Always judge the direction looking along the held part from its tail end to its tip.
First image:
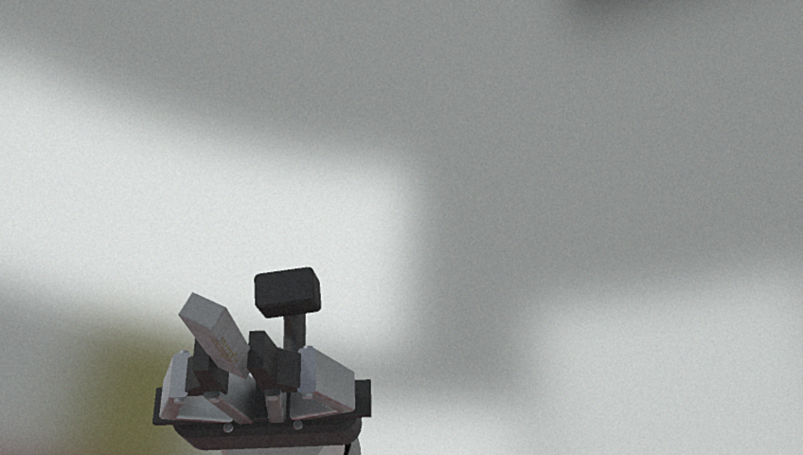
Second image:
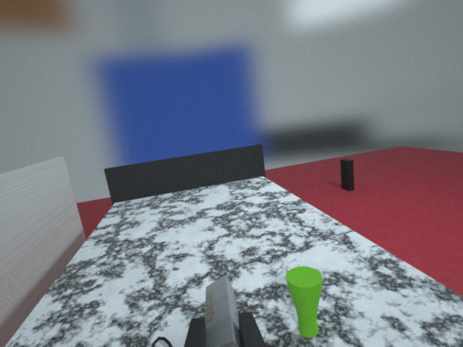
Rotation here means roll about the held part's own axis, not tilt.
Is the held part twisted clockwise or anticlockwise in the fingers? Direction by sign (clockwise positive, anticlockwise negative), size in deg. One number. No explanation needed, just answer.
-27

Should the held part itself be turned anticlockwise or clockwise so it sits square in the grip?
Clockwise
